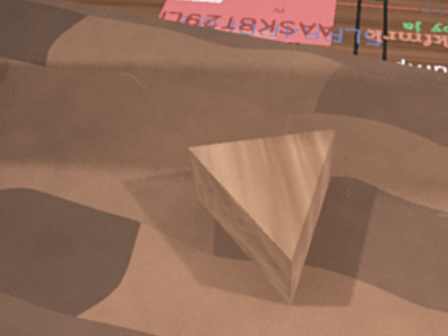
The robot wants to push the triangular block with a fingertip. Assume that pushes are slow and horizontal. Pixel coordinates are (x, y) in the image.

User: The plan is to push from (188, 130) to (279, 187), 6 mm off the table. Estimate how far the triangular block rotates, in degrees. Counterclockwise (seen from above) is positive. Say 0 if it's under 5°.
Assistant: -19

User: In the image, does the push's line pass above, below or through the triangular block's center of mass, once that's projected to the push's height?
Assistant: Above it

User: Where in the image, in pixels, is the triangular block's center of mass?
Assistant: (272, 200)
